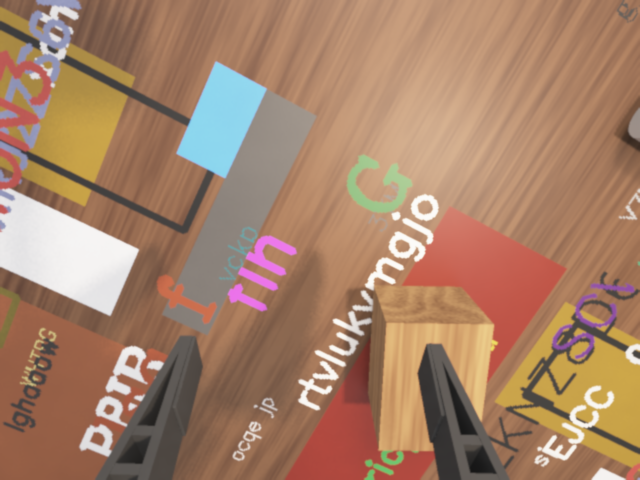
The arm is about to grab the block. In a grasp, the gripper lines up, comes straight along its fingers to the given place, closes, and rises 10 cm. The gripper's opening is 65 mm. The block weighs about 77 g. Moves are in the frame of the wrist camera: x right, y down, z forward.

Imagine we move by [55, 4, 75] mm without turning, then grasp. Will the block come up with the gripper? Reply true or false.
true
